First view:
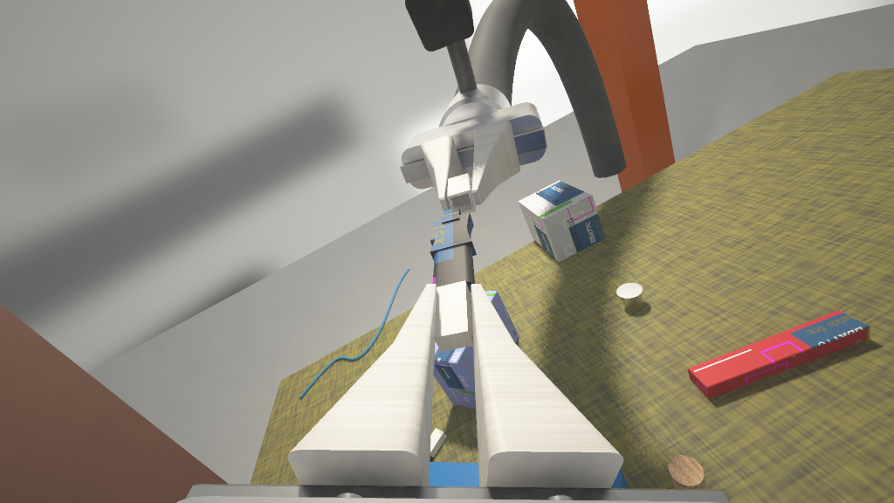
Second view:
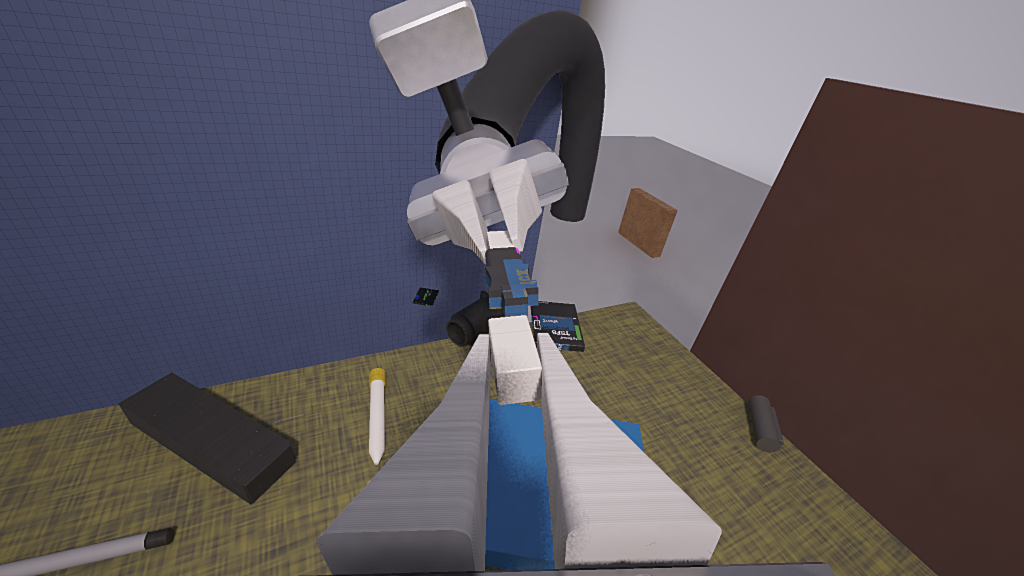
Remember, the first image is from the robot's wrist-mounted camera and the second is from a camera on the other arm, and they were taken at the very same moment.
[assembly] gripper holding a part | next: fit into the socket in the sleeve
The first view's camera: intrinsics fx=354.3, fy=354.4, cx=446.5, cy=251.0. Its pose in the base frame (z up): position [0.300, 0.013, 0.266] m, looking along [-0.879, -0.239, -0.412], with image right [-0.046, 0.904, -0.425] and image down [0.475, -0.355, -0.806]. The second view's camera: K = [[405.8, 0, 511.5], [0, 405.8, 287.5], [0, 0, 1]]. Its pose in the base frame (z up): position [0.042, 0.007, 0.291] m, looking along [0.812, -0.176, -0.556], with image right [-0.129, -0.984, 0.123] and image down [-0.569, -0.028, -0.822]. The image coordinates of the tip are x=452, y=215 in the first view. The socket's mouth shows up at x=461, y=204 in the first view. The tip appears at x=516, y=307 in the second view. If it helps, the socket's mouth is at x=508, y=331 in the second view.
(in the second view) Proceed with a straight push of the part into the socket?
No. Swing the part's rear end 5° toward the viewer, pivoting on its tip. Move the part 4.4 mm to the left. Then push it straight in.
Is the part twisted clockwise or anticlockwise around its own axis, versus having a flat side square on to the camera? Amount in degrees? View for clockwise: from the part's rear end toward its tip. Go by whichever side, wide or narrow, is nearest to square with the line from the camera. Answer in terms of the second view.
Anticlockwise, 12°
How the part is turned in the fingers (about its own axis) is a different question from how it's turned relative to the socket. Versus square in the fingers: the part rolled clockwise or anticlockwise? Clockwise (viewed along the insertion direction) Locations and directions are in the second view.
Anticlockwise
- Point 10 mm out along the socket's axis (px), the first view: x=462, y=213
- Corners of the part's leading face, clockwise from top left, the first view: x=442, y=211, x=458, y=206, x=463, y=220, x=447, y=224
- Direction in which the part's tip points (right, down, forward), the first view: [0.01, -0.60, 0.80]
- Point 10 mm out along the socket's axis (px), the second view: x=504, y=313
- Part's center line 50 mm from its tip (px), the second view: x=502, y=254
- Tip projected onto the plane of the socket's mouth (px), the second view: x=521, y=328
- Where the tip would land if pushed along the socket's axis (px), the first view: x=452, y=205
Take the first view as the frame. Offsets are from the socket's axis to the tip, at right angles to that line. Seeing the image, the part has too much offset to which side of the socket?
The left
